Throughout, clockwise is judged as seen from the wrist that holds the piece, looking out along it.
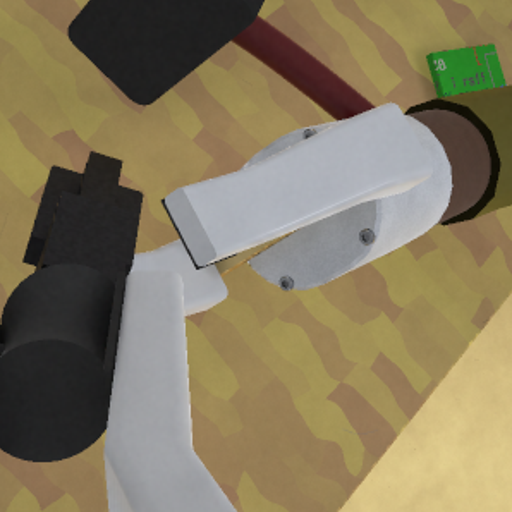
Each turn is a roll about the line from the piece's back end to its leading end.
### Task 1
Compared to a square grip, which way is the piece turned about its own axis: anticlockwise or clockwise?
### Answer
clockwise
